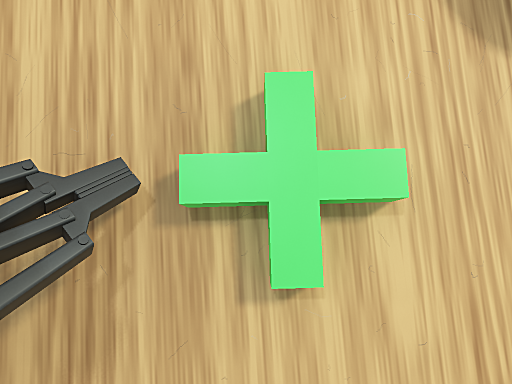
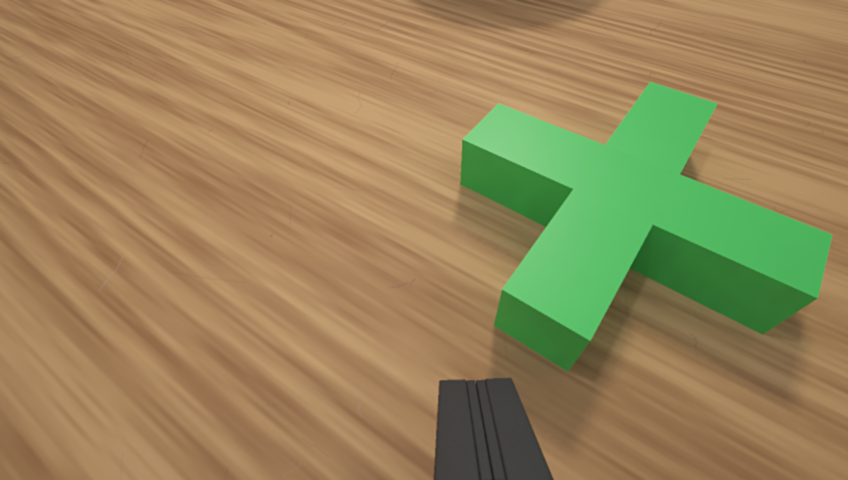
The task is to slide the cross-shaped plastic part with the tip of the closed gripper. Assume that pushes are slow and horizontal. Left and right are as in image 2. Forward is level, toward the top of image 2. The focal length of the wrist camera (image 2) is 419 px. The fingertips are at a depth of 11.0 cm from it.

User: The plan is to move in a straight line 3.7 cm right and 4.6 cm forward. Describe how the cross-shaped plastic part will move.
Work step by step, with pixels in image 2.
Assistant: The push goes from (475, 398) to (580, 251).
In image 2, it goes mostly up.
The center of mass is at (615, 205). Projected to the push's height, it's at (621, 192).
The push's line passes through the center of mass.
Pushing up, through the center of mass, slides it with almost no turn.
Answer: It slides along with almost no turn.

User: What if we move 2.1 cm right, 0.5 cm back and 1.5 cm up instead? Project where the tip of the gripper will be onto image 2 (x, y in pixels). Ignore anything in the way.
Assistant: (574, 402)
